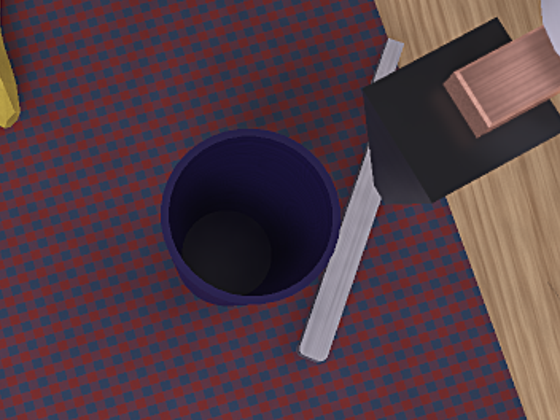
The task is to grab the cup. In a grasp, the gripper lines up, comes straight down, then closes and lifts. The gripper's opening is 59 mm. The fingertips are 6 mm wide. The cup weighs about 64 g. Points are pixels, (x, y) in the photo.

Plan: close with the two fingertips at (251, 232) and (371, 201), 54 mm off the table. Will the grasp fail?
No
